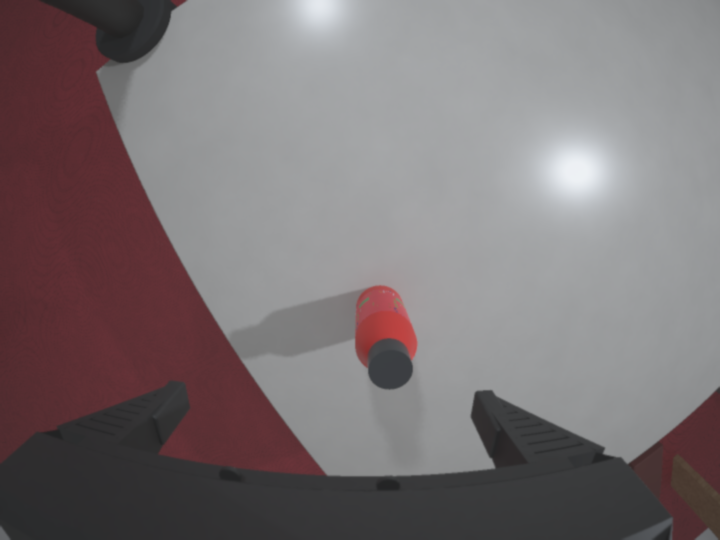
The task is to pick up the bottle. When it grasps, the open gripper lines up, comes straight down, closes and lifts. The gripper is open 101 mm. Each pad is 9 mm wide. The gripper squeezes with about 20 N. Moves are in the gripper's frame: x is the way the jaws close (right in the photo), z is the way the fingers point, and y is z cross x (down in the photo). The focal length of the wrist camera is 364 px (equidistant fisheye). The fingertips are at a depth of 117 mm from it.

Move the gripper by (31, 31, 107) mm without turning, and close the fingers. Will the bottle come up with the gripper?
Yes

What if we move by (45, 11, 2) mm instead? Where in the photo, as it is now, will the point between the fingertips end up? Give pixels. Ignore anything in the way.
(452, 426)

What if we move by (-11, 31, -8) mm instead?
(296, 485)

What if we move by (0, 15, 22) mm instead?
(331, 407)

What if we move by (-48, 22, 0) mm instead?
(206, 443)

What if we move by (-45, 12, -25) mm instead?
(182, 466)

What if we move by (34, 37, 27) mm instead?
(408, 440)

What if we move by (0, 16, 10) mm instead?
(329, 427)

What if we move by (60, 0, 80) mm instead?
(447, 324)
